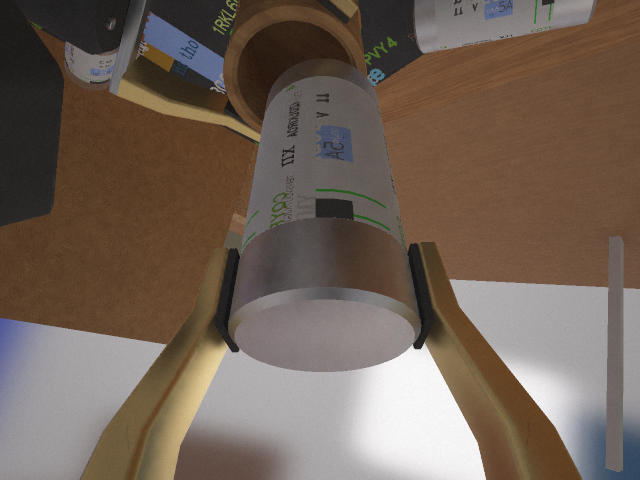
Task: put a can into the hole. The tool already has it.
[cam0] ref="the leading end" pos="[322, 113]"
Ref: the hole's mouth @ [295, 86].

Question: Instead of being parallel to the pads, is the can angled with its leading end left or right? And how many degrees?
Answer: 0.0°
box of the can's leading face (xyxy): [271, 61, 373, 154]
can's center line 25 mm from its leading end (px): [322, 145]
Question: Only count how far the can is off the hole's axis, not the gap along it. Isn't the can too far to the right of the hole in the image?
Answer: Yes
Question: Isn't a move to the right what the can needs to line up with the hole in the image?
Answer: No
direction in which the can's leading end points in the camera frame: [0.00, -0.78, 0.62]
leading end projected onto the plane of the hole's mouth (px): [322, 105]
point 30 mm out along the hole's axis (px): [293, 125]
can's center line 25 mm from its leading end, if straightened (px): [323, 147]
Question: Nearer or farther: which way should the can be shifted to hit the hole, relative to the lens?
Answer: Nearer
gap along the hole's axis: 7 mm
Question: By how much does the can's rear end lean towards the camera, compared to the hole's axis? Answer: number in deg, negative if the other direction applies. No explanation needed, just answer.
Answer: 2.2
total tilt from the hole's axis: 2.3°
